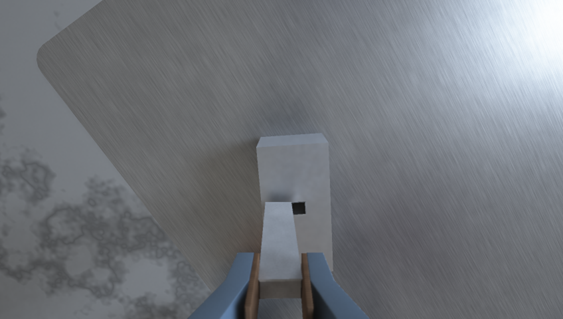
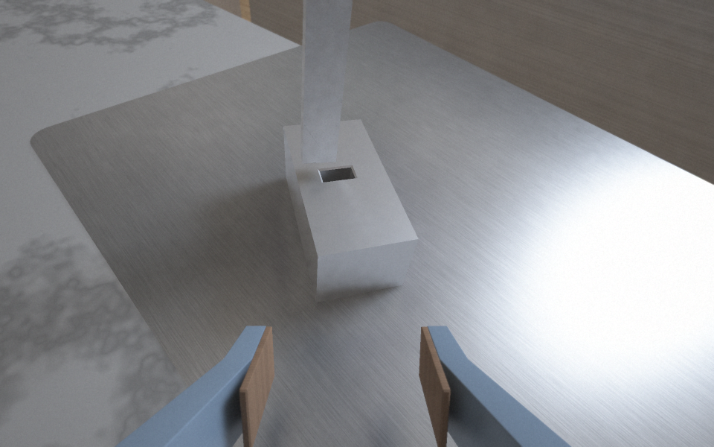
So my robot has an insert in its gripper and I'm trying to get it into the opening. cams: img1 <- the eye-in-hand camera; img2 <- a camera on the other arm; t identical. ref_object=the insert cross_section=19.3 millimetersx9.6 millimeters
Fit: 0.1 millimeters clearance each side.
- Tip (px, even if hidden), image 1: (278, 207)
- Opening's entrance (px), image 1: (292, 209)
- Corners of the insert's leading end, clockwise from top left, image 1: (266, 202), (290, 202), (290, 212), (266, 213)
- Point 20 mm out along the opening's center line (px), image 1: (293, 220)
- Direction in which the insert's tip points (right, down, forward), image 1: [-0.03, -0.21, 0.98]
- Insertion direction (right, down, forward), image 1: [0.00, -0.24, 0.97]
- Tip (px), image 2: (318, 158)
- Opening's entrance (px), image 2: (337, 173)
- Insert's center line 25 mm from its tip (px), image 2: (320, 121)
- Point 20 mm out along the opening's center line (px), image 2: (339, 146)
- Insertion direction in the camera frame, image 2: [-0.09, 0.66, 0.75]
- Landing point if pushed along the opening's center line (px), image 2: (317, 169)
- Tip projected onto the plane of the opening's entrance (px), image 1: (278, 203)
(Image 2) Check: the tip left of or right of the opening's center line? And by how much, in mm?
11.8 mm left
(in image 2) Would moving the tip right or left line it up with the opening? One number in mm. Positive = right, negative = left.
+11.8
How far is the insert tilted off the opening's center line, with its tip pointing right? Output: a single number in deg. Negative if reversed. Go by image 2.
-1
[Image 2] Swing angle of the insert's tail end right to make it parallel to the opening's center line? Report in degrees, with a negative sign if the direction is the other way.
-1
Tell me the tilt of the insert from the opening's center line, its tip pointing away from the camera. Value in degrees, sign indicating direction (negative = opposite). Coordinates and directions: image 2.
-2
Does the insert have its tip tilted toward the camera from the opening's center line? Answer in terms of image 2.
Yes
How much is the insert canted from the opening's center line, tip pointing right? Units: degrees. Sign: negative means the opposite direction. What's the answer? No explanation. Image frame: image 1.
-2
